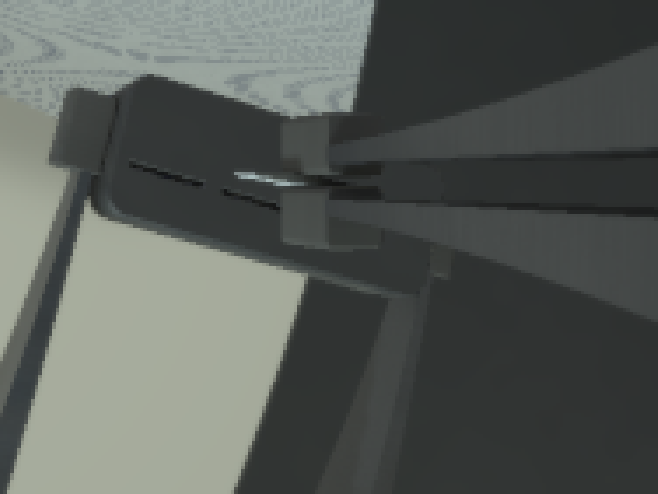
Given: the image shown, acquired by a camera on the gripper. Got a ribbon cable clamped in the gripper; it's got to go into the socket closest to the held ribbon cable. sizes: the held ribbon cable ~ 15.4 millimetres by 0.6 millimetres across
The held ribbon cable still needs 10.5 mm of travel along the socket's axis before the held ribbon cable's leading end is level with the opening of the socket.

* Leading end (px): (269, 180)
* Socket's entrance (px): (257, 201)
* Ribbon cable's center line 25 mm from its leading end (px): (331, 180)
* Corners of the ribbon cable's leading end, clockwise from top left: (234, 171), (302, 185), (302, 188), (234, 175)
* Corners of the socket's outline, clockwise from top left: (223, 188), (291, 208), (290, 213), (222, 193)
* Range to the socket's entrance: 20.0 cm
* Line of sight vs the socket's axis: 23 deg
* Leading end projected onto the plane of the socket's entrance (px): (249, 183)
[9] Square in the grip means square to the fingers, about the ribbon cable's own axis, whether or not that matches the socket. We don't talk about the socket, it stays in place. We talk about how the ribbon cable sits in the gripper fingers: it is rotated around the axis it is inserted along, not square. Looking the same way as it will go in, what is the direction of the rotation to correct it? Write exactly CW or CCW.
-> CCW
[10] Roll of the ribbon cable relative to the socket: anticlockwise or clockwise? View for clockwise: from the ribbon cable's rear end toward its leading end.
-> Anticlockwise
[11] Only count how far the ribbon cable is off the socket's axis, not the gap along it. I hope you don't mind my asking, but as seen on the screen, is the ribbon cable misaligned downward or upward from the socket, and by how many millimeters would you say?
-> Upward, 3.8 mm
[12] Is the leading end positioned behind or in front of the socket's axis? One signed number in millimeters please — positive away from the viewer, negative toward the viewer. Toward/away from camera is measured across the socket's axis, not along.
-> -1.6
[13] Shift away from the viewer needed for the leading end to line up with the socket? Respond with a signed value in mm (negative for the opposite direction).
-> +1.6
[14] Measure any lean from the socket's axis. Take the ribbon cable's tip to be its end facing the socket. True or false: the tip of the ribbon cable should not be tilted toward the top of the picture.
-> True
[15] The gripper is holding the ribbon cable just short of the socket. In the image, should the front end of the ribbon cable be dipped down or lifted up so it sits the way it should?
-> down
